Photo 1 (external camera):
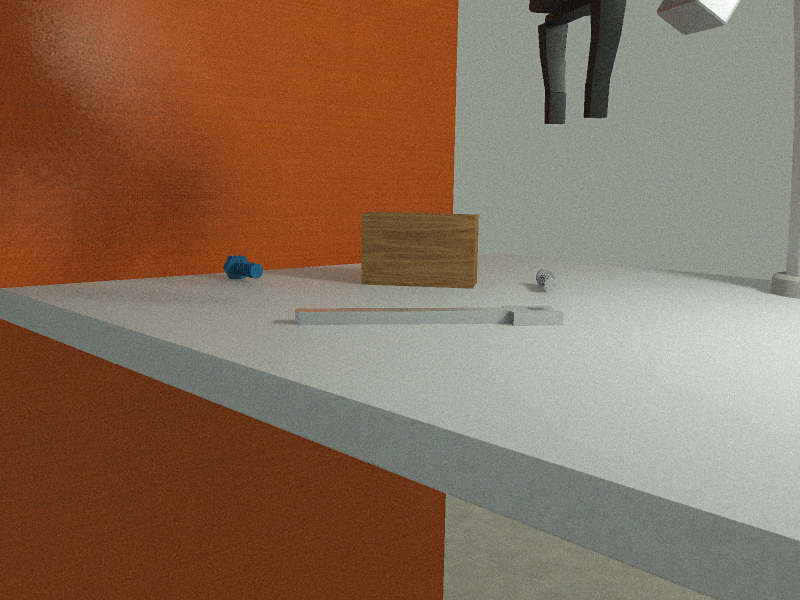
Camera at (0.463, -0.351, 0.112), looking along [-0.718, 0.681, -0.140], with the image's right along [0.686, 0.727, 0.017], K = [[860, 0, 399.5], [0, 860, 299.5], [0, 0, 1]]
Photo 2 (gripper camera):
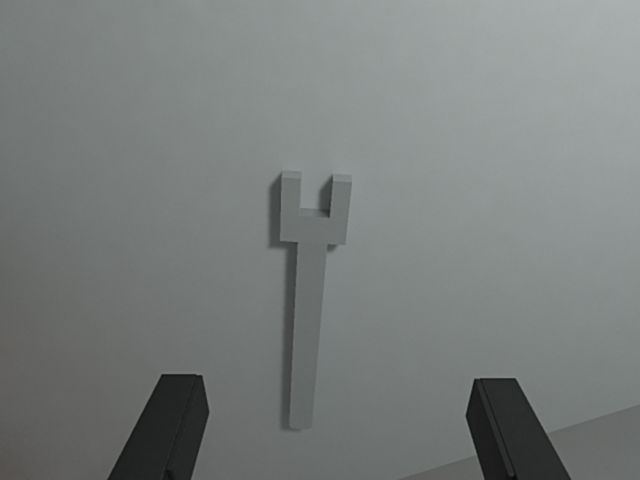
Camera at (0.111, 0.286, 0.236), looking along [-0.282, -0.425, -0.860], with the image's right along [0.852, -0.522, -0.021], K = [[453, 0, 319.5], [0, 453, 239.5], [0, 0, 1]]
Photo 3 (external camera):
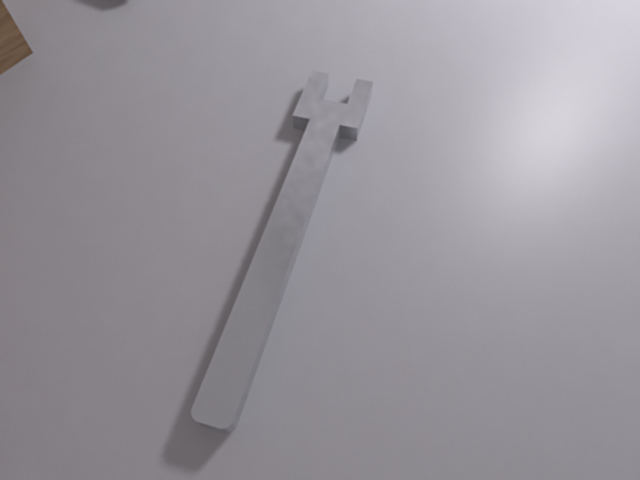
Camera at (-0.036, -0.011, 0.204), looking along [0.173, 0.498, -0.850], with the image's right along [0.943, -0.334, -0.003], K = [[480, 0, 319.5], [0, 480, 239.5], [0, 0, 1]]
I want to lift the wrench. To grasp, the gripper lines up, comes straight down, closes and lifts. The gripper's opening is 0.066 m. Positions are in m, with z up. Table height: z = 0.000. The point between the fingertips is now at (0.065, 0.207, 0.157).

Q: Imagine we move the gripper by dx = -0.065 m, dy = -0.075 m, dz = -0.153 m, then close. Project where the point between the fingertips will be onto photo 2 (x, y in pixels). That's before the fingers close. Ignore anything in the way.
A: (306, 310)

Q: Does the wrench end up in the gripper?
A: Yes

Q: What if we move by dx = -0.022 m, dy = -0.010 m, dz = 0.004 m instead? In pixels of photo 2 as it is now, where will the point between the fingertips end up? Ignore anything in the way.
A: (284, 458)

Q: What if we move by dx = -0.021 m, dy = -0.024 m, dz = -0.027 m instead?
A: (318, 394)

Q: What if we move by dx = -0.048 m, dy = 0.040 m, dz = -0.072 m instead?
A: (173, 224)
